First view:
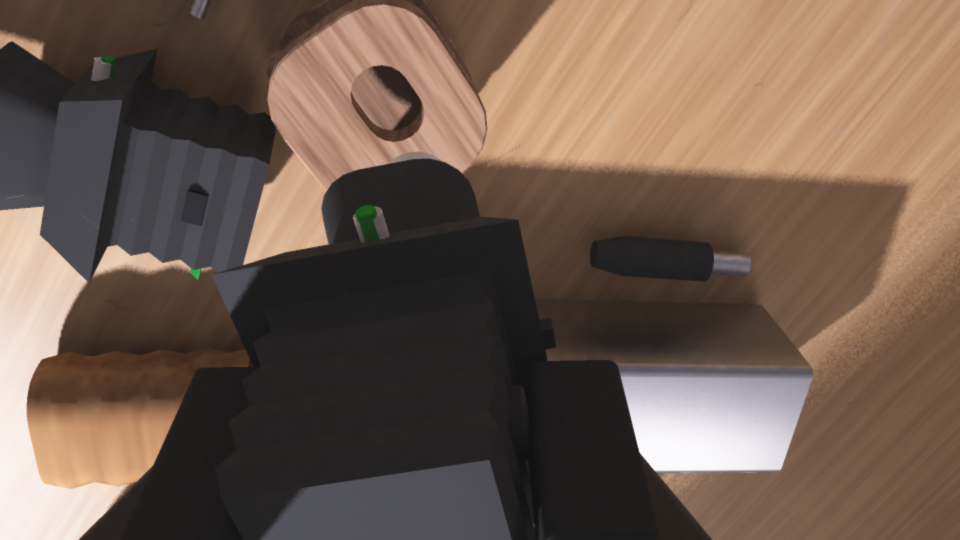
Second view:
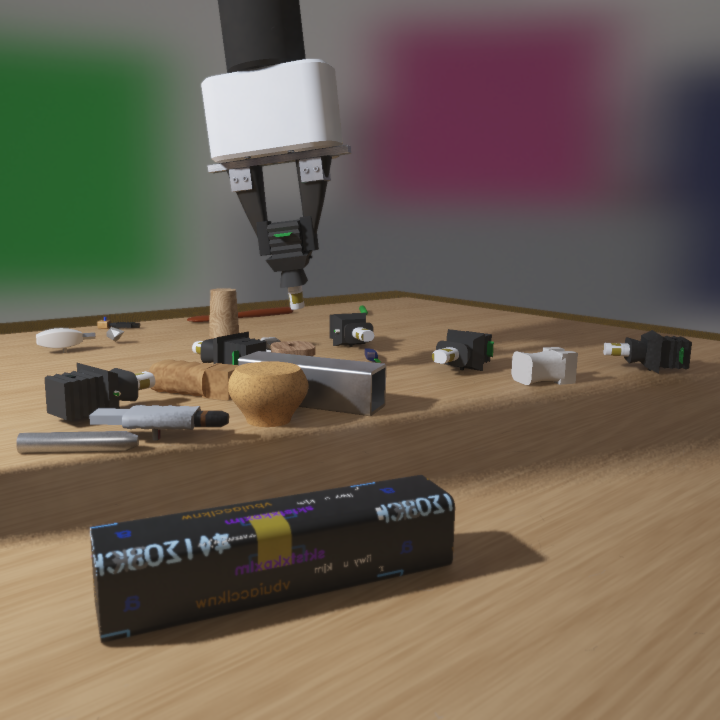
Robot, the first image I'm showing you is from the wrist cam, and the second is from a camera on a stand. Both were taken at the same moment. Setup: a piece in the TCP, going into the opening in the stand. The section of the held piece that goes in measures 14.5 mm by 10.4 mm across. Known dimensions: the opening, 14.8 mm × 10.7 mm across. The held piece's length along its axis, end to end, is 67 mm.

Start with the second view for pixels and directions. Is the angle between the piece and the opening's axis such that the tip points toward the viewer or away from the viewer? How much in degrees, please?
away, 3 deg

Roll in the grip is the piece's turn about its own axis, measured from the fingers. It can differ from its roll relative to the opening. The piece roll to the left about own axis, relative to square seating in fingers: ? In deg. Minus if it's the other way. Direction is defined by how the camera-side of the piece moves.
-11

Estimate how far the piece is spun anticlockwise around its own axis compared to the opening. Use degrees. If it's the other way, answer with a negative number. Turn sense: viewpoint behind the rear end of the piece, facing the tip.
-20

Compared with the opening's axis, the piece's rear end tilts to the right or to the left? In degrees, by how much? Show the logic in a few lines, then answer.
Tip at (297, 307)
50 mm back along its center line: (288, 244)
If it were straight, that would be at (297, 243)
The difference has a component of 9.6 px to the left
At about 1.3 px/mm, that's 9.6 / 1.3 = 7.4 mm
Its rear end leans asin(7.4 / 50) = 9° that way, so its tip points to the right
Answer: left, 9 deg

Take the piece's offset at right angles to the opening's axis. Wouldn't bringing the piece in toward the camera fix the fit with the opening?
No
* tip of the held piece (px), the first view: (420, 192)
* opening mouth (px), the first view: (387, 104)
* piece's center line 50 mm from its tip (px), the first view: (400, 430)
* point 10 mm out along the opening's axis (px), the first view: (390, 123)
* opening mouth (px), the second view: (295, 345)
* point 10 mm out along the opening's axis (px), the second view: (295, 332)
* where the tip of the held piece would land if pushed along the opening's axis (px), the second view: (297, 346)
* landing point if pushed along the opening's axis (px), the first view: (407, 123)

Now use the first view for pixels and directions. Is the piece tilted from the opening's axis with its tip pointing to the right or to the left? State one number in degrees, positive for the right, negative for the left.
8

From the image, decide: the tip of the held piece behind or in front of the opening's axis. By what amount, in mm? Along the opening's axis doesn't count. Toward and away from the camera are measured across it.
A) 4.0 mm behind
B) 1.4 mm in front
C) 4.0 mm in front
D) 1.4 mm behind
A

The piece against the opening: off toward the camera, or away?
away
